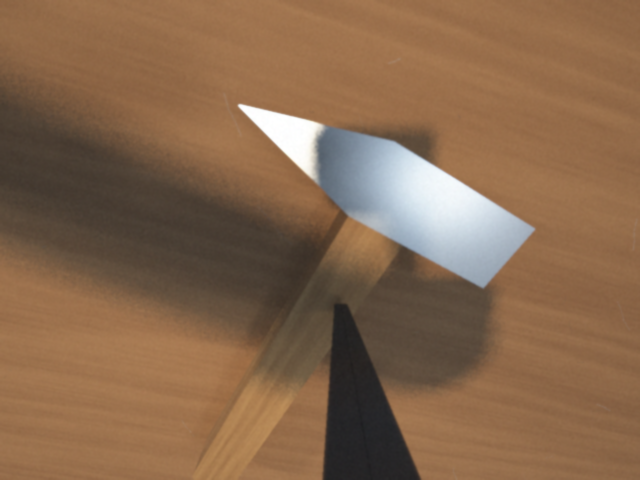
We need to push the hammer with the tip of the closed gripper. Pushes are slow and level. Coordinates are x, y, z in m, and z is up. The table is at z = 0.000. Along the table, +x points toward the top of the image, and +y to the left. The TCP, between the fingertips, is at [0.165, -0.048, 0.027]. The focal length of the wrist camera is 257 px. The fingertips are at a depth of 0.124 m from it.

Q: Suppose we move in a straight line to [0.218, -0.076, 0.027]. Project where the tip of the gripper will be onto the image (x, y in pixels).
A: [410, 200]

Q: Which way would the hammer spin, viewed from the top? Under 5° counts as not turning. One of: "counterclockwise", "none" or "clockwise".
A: none

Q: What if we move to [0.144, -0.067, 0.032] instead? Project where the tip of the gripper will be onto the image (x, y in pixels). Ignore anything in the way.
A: [378, 351]

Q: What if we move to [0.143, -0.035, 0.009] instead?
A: [313, 322]

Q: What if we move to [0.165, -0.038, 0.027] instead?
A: [319, 309]

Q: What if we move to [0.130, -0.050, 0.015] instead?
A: [339, 347]

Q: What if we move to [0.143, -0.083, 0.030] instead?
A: [409, 350]

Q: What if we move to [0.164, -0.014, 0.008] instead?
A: [275, 289]
